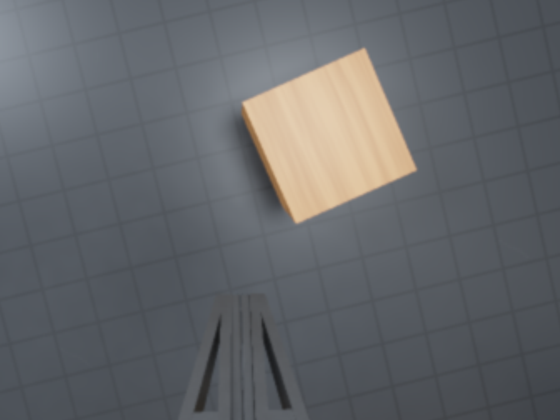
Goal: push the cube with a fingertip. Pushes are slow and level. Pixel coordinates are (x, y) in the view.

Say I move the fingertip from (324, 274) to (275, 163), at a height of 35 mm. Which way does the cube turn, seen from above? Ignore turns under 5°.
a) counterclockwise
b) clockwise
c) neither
b
